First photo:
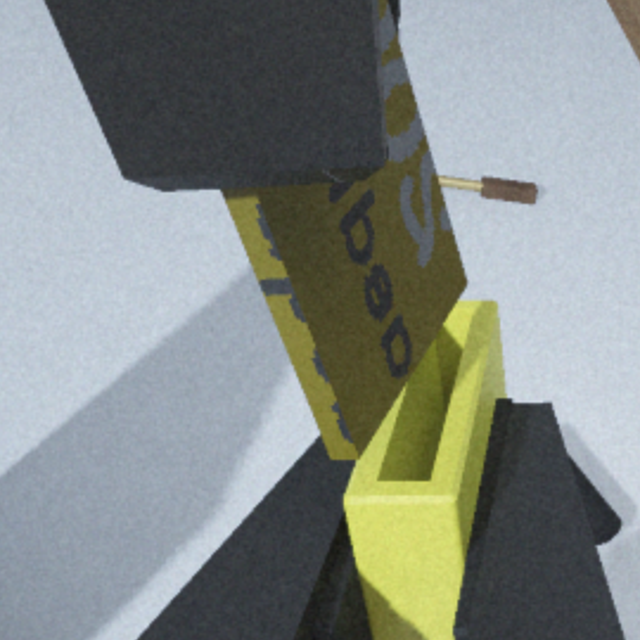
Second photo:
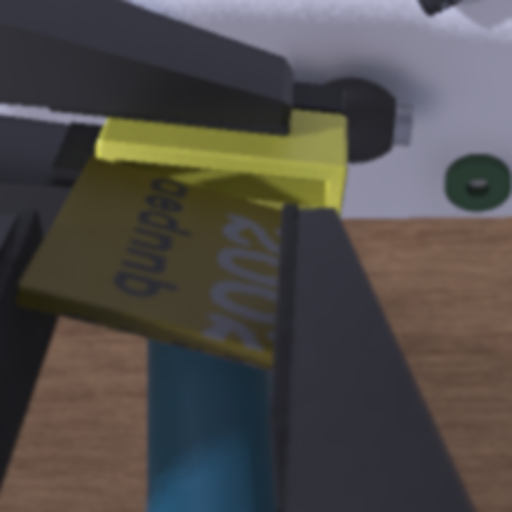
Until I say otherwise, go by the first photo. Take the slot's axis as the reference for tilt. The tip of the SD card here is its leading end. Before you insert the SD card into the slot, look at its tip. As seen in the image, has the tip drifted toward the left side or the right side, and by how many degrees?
The right side, 8.8 degrees
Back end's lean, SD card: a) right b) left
b
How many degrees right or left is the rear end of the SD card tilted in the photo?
8.8° left.
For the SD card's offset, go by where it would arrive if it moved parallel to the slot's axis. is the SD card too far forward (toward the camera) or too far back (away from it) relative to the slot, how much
too far forward, 3.0 mm
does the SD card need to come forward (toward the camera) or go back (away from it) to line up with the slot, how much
back, 3.0 mm
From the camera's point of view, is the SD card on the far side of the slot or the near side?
The near side
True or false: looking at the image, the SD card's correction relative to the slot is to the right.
True
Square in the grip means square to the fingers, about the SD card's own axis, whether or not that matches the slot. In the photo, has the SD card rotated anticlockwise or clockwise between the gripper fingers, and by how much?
It has rotated 19.2° clockwise between the fingers.
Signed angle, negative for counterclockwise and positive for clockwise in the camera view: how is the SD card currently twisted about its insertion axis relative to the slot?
10.9°
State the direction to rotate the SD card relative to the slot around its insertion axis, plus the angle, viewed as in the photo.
counterclockwise, 10.9°
